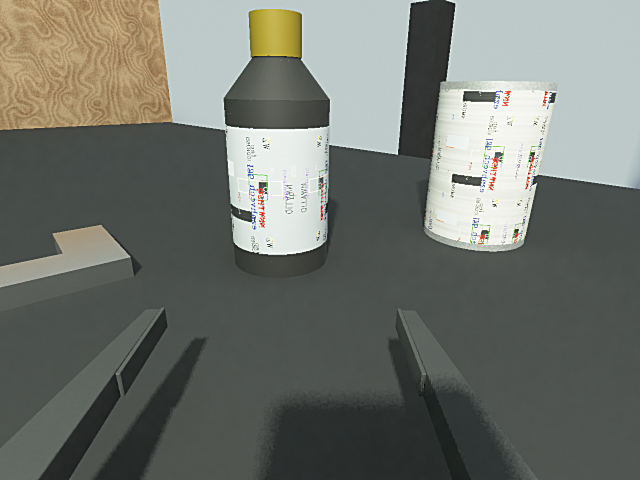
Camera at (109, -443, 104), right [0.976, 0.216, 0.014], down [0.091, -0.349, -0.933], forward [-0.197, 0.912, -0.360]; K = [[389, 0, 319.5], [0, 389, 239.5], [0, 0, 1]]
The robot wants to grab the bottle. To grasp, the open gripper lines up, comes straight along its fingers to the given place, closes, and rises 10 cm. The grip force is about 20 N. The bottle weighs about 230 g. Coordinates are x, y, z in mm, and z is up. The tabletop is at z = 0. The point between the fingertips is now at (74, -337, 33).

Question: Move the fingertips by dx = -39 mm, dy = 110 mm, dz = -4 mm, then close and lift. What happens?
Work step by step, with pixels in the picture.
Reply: Open fingertips: (213, 218) and (337, 220)
Their height above the table: 29 mm
Way in: clear.
The fingers overlap it by 22 mm from their tips.
Width at the pads: 56 mm
Once gripped, the pads press on it about 20° from head-on.
Weight: about 230 g
Center of mass: (279, 169)
The pads can hold that.
Answer: It's held firmly, and lifts cleanly.

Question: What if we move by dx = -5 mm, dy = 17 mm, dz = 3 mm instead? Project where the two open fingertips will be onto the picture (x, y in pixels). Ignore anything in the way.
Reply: (178, 284) and (384, 285)

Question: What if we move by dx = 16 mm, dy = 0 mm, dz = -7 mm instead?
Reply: (214, 341) and (444, 342)

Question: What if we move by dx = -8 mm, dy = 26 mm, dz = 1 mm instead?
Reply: (187, 276) and (379, 278)

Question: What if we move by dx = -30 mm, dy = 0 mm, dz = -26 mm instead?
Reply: (103, 368) and (309, 368)
